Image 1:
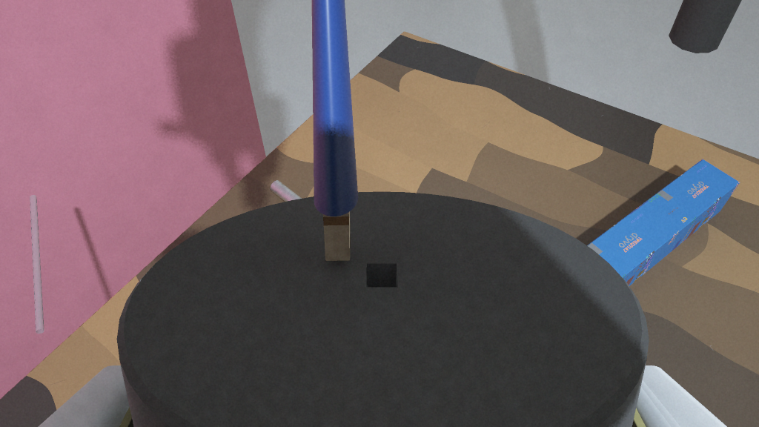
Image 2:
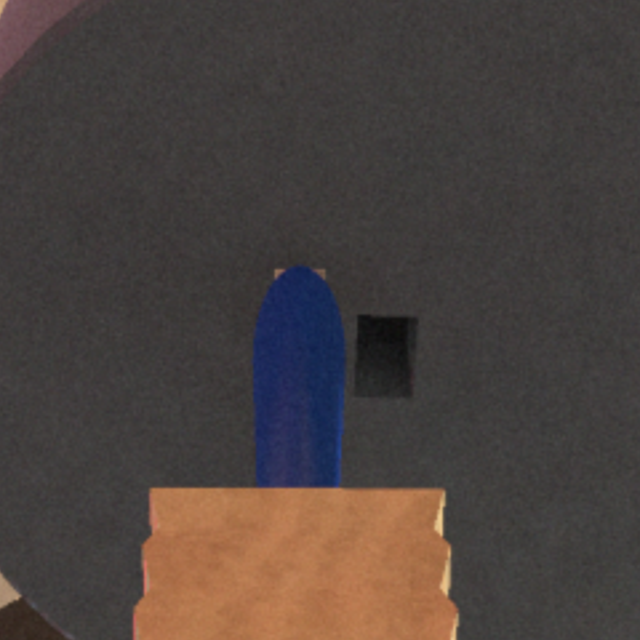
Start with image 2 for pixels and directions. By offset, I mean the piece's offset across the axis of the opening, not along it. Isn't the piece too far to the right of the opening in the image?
No
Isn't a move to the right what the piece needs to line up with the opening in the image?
Yes
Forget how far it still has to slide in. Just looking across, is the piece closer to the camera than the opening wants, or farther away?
closer
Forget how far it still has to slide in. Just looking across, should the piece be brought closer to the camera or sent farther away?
farther away
